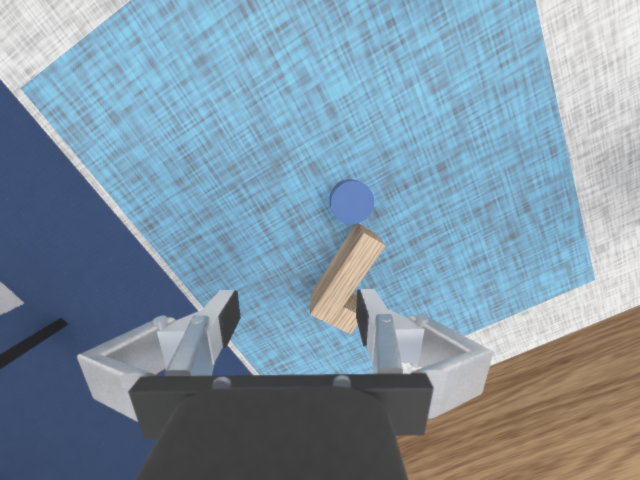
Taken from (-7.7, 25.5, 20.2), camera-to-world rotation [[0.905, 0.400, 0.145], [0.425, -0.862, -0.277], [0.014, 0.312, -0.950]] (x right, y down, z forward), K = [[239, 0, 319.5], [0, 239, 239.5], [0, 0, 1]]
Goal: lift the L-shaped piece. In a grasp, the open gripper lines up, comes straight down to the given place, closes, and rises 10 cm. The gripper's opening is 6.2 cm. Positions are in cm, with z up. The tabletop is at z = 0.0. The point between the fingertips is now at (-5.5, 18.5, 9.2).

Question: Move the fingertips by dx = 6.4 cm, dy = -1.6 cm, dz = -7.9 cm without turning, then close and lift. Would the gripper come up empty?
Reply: Yes

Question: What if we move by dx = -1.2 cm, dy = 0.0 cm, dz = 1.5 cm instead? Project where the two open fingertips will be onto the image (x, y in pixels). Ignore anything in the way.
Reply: (204, 313) and (338, 312)

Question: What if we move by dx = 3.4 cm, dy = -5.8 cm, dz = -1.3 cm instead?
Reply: (265, 379) and (357, 378)

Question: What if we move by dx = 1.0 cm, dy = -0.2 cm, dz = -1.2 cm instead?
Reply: (261, 300) and (366, 299)

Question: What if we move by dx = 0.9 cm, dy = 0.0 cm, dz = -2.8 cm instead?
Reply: (265, 284) and (361, 283)

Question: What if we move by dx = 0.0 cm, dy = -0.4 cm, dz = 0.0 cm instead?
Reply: (236, 310) and (352, 309)

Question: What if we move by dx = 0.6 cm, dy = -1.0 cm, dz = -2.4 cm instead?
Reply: (254, 298) and (351, 297)
